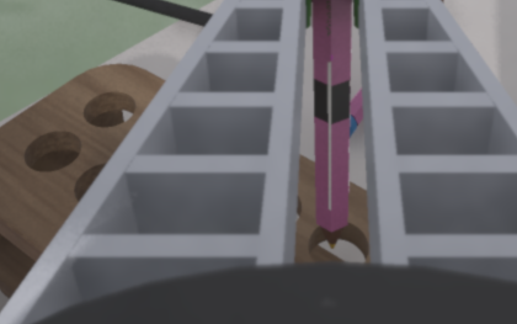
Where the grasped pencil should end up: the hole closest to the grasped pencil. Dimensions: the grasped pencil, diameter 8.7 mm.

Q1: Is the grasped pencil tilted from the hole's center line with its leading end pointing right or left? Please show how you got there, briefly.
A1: Leading end at (332, 247)
50 mm back along its center line: (332, 99)
If it were straight, that would be at (344, 99)
The difference has a component of 12.4 px left
At about 4.72 px/mm, that's 12.4 / 4.72 = 2.6 mm
Its rear end leans asin(2.6 / 50) = 3° that way, so its leading end points right
=> right
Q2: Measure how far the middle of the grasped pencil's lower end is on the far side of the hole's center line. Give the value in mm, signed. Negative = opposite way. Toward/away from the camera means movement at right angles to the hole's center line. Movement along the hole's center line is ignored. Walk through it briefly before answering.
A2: Leading end at (332, 247), hole at (338, 246)
Gap along the axis ≈ 1.7 mm
Pushed straight in, it lands at (332, 251)
Its miss has a component of 6.3 px toward the camera
Scale that way ≈ 3.45 px/mm
Offset = 6.3 / 3.45 = 1.8 mm
=> -1.8
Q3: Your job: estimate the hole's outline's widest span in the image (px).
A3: 61 px
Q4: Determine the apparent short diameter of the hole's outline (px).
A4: 52 px
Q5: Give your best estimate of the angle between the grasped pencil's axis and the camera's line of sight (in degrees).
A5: 36°
